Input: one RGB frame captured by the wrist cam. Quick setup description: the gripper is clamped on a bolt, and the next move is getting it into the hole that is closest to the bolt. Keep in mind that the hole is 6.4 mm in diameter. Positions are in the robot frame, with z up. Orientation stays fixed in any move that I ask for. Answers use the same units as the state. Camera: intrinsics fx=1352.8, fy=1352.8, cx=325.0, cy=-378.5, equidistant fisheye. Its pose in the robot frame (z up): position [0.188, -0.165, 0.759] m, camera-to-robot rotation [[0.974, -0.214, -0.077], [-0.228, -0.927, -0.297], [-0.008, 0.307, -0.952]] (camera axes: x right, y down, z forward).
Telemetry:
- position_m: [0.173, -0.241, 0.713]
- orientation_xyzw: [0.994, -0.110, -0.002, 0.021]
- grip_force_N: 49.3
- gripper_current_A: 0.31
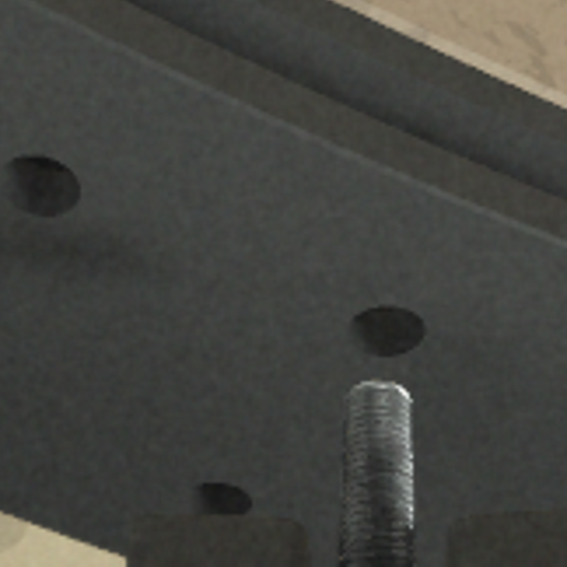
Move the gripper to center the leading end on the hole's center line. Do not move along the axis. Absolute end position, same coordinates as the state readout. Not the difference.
[0.173, -0.247, 0.713]
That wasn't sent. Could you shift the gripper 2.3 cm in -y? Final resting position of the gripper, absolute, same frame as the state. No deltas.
[0.173, -0.264, 0.713]
